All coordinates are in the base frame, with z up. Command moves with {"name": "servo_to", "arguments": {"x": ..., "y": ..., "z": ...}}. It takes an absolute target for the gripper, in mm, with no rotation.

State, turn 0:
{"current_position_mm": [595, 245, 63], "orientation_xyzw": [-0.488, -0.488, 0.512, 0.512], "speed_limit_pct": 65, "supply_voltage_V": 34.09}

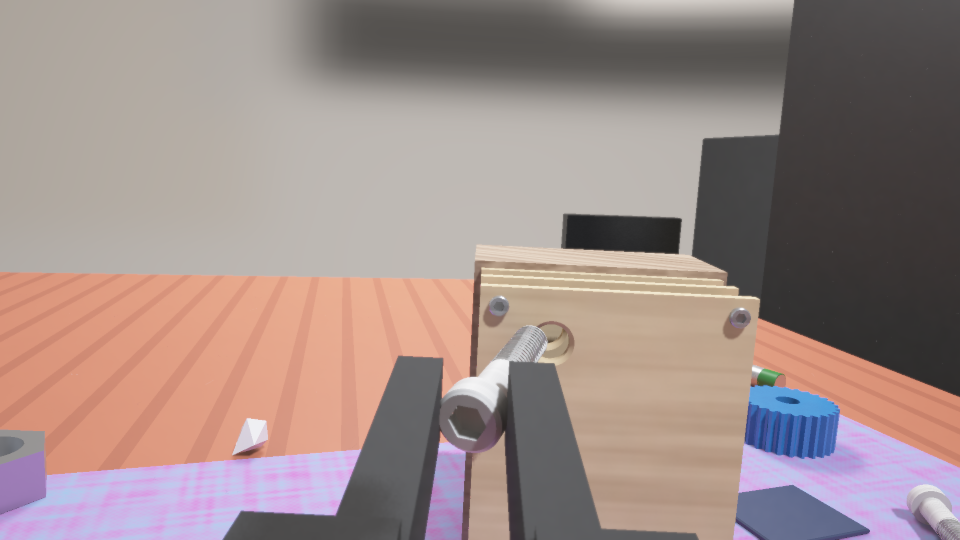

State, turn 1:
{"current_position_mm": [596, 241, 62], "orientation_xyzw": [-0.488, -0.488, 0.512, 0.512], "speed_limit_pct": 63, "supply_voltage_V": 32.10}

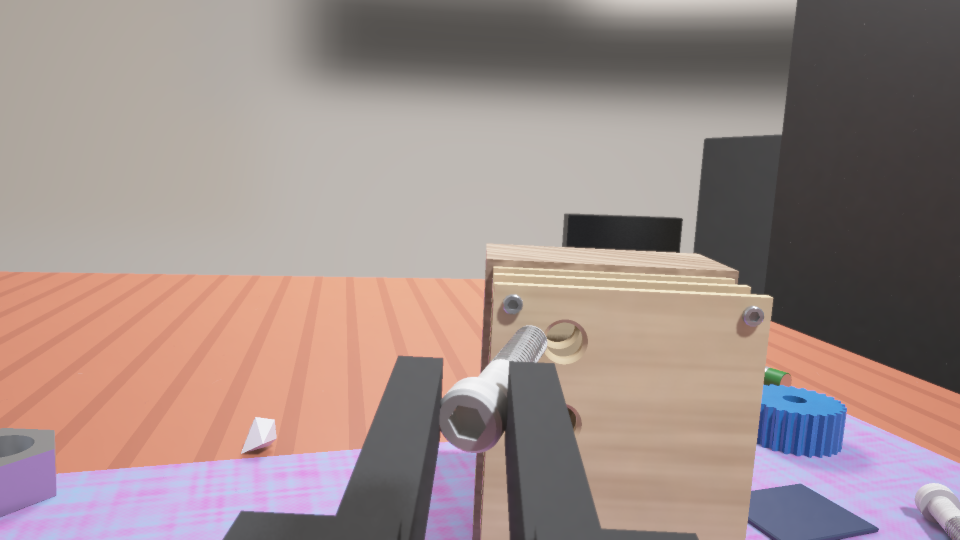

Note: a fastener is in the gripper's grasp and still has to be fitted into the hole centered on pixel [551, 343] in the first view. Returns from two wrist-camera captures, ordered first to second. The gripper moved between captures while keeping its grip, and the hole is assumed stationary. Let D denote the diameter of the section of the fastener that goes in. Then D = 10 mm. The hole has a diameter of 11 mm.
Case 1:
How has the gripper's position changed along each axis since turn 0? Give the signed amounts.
[1, -4, -1]
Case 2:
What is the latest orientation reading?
[-0.488, -0.488, 0.512, 0.512]
